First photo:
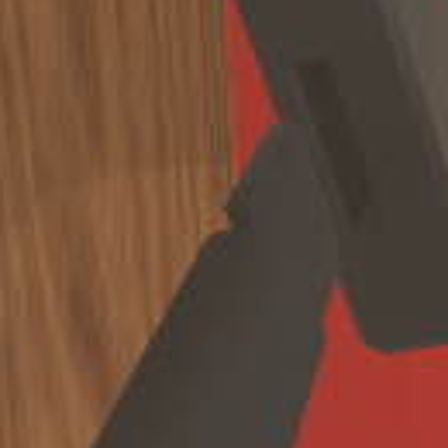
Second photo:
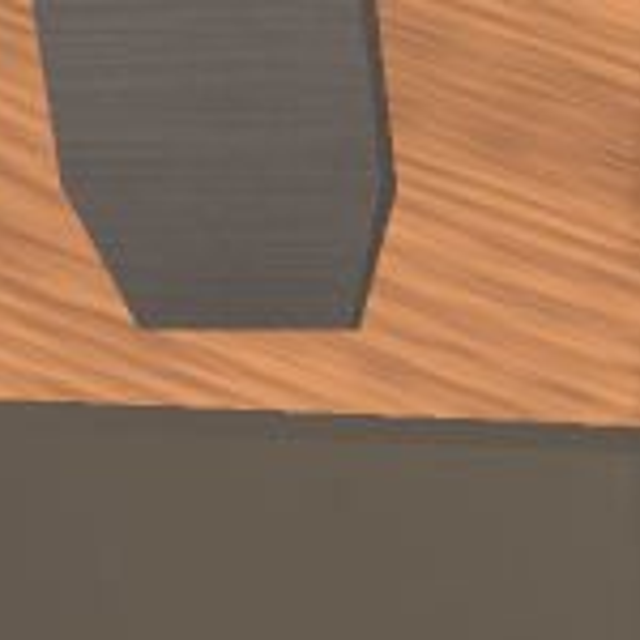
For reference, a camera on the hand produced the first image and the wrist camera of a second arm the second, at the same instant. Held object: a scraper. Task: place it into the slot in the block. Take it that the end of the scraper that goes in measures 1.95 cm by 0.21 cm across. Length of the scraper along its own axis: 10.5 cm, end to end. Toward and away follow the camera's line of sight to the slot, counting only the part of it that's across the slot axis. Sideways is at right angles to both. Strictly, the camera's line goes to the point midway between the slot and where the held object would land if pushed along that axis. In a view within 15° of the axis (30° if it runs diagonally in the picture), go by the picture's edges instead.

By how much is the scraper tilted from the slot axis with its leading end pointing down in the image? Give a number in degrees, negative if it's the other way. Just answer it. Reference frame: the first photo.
-1

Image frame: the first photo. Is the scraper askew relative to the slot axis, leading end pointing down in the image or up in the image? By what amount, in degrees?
up, 1°

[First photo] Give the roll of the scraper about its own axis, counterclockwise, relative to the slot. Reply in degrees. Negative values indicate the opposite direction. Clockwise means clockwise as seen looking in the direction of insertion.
-2

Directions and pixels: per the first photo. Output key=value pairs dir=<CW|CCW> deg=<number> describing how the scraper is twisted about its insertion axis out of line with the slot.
dir=CW deg=2

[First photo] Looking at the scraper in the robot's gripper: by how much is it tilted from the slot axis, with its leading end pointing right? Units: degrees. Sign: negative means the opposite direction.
-7

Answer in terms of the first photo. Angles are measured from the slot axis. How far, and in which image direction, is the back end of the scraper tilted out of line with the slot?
7° to the right

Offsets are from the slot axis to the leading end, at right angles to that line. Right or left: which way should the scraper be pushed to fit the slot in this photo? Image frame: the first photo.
It should be pushed to the right.

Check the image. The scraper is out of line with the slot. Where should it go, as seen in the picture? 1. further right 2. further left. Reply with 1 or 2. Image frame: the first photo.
1

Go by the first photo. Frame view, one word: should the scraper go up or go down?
up

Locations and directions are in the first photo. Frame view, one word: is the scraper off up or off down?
down
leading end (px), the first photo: [314, 178]
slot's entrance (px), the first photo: [339, 150]
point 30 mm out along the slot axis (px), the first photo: [276, 225]
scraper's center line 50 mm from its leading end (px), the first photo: [248, 337]
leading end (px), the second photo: [249, 330]
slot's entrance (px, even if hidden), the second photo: [258, 435]
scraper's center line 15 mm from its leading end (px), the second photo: [212, 56]
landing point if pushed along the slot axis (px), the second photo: [254, 439]
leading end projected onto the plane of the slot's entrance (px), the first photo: [326, 164]
